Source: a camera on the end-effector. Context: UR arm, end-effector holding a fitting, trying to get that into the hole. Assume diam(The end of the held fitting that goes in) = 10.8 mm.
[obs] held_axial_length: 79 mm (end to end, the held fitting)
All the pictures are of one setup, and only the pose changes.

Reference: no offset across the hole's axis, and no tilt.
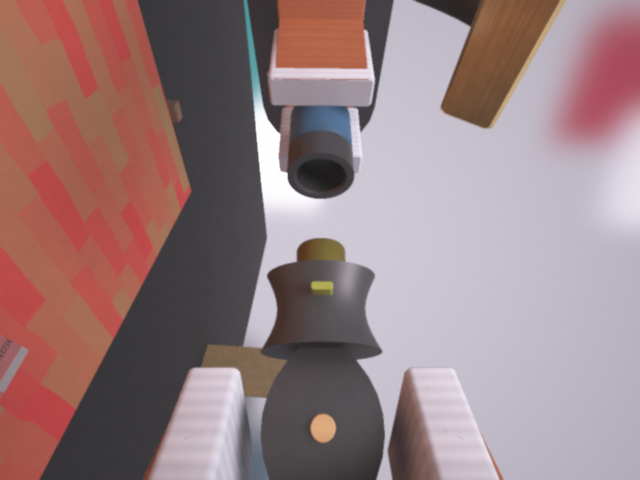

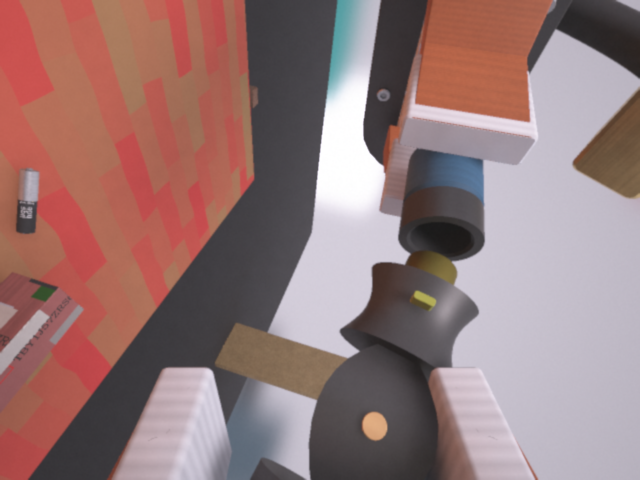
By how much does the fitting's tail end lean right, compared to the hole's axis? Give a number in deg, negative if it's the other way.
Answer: -14
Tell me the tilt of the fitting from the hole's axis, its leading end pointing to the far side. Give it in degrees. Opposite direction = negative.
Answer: 4
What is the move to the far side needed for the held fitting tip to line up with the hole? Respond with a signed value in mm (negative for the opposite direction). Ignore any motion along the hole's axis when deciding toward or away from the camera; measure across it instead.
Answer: -4.0
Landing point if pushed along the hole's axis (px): [433, 250]
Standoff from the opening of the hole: 3.8 mm

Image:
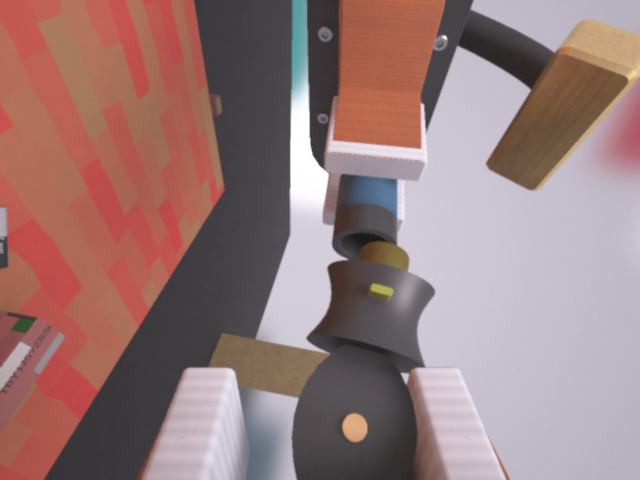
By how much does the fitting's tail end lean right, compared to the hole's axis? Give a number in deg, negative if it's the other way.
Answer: -9
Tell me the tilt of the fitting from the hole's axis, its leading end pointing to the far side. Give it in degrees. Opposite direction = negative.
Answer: 1
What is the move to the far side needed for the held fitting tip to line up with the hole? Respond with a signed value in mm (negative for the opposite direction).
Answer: 11.6
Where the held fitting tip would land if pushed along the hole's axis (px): [385, 222]
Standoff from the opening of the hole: 8.8 mm

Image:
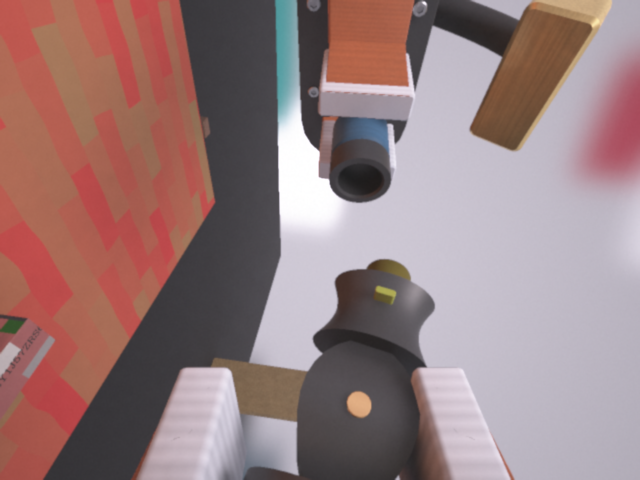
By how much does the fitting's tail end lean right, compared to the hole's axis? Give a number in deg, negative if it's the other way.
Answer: -12
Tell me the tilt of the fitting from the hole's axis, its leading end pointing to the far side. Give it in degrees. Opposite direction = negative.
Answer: 13
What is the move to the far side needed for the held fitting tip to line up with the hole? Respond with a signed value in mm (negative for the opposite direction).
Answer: -4.5
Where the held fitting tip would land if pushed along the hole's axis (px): [384, 192]
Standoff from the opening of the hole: 26.9 mm

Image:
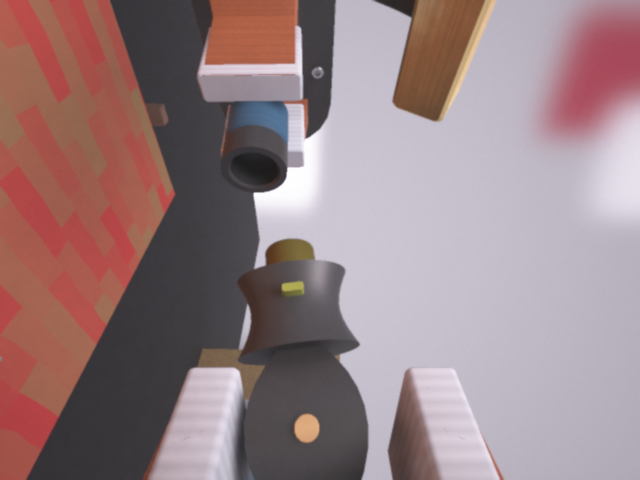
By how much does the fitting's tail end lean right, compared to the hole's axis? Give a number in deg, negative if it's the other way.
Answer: 6
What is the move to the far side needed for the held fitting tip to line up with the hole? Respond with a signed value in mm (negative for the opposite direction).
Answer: 2.1
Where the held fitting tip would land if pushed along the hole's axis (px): [290, 169]
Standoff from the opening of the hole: 24.5 mm

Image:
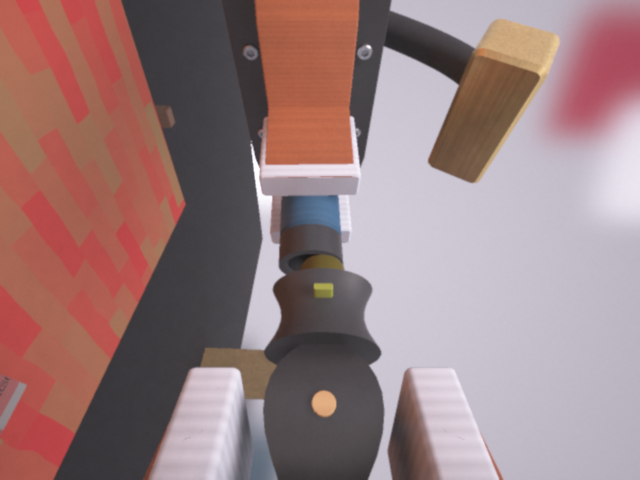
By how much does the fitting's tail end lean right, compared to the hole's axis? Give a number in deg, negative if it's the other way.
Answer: -2
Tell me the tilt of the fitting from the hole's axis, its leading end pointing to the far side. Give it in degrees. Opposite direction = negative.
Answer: 16
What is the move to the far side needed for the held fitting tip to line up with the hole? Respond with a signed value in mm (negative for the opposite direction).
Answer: 6.4
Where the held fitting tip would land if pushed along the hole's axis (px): [321, 254]
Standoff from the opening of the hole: 4.2 mm

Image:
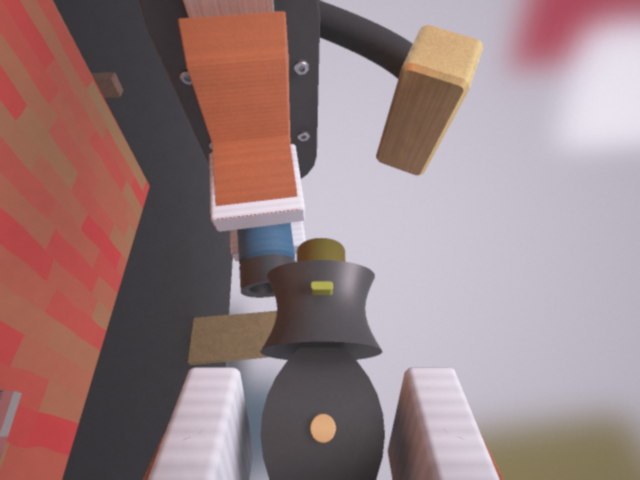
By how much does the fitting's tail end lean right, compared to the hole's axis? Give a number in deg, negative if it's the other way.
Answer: -9
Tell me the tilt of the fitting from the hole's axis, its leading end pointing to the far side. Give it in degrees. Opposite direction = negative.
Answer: 8
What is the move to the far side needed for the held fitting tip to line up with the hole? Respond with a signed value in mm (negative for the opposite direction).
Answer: 29.0
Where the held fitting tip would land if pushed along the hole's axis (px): [320, 245]
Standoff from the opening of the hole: 1.2 mm

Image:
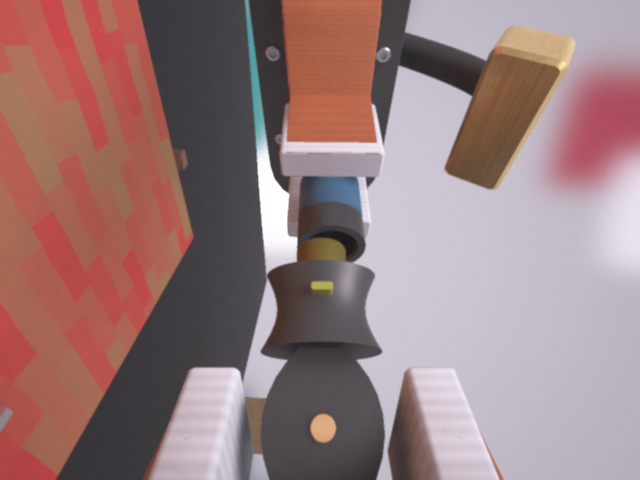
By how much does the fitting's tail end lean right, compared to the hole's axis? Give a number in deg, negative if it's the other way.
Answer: 0
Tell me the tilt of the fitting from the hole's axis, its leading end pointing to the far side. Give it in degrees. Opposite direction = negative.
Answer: -7
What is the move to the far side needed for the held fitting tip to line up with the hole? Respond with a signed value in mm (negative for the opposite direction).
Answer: 7.3
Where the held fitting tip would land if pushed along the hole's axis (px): [320, 229]
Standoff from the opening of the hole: 6.1 mm
